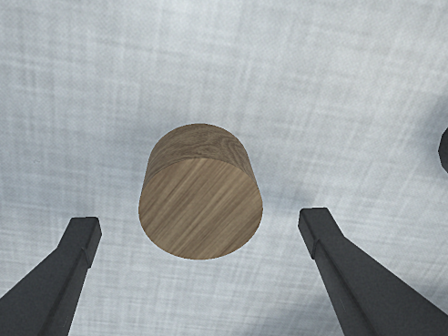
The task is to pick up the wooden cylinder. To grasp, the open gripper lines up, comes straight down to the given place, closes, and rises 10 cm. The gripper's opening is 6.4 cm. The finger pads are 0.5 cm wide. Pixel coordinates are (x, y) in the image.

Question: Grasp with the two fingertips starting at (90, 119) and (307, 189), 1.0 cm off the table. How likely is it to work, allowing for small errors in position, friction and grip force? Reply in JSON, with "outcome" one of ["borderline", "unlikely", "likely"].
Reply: {"outcome": "borderline"}
